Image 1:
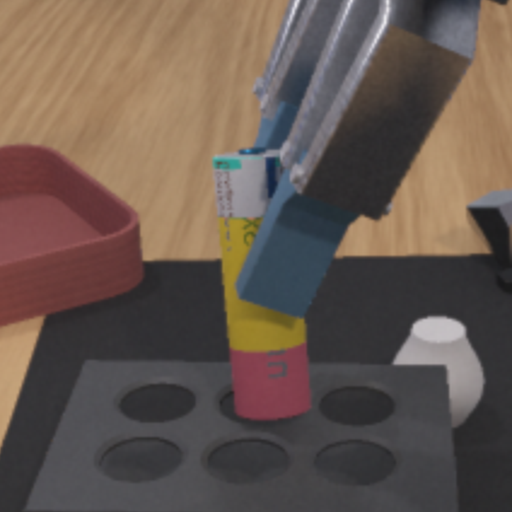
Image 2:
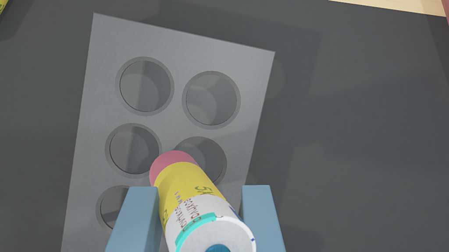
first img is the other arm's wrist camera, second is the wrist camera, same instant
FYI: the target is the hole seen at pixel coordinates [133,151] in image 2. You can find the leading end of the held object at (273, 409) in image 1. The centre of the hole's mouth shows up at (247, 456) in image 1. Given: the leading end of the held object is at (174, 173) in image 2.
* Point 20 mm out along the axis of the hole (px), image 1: (244, 392)
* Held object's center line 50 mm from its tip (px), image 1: (258, 229)
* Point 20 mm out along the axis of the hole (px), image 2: (120, 164)
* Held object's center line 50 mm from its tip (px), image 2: (198, 222)
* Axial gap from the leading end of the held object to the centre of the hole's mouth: 2.9 mm
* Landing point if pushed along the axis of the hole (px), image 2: (174, 171)
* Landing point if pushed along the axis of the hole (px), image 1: (273, 418)
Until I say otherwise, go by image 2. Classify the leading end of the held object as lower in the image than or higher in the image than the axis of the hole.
Lower
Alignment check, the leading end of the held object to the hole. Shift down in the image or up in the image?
Up
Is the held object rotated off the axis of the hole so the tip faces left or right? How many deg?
Left, 16.5 degrees
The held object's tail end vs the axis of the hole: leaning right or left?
Right
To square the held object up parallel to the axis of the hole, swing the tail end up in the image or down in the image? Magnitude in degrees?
Down, 0.7 degrees
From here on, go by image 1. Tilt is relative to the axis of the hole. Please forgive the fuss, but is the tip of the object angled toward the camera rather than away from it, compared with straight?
Yes
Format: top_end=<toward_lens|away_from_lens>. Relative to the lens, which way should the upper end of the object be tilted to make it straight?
top_end=toward_lens
